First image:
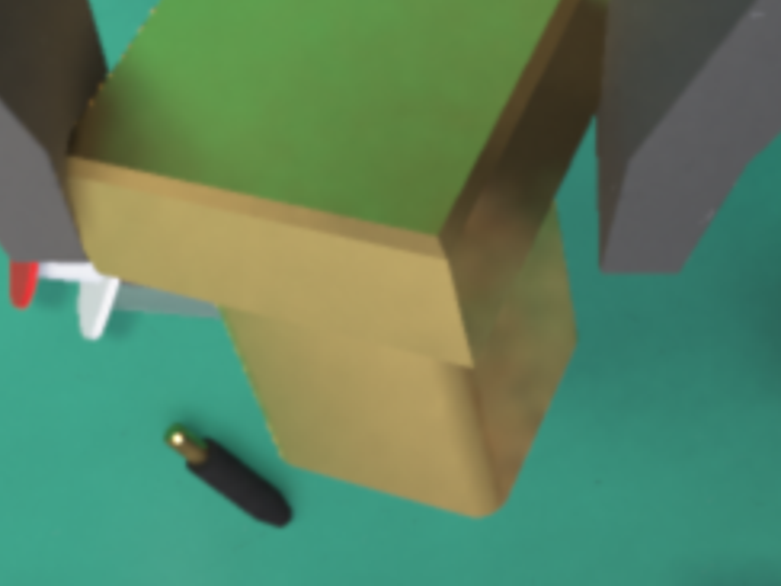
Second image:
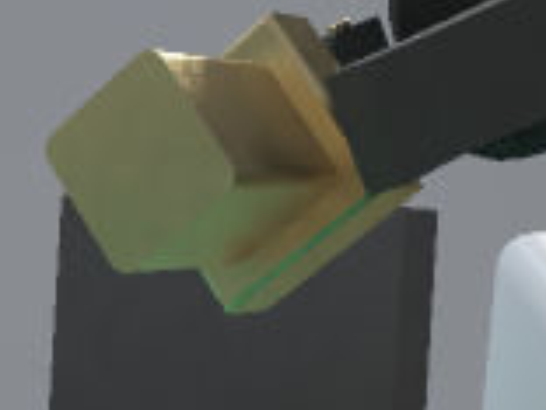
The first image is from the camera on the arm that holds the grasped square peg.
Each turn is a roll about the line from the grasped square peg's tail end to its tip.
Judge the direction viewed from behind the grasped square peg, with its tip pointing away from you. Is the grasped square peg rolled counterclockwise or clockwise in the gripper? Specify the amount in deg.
clockwise, 23 degrees
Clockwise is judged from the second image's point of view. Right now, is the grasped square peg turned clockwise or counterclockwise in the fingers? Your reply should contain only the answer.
counterclockwise
